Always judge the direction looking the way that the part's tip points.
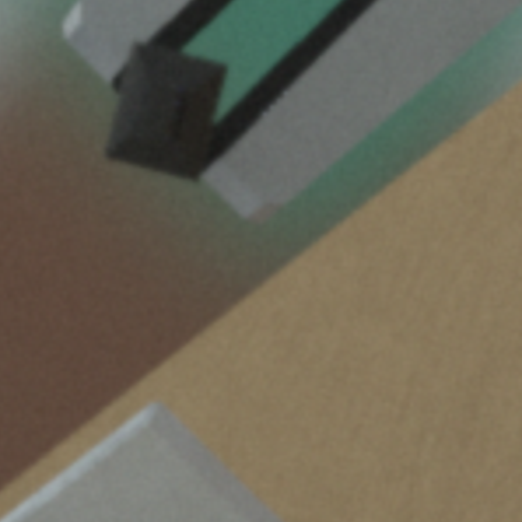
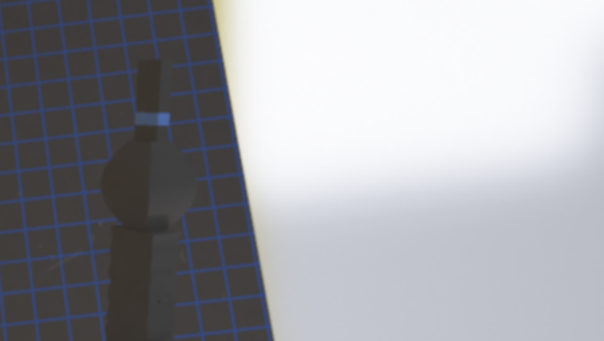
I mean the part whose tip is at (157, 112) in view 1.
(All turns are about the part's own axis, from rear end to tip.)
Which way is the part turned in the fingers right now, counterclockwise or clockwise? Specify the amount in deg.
clockwise, 30.6°
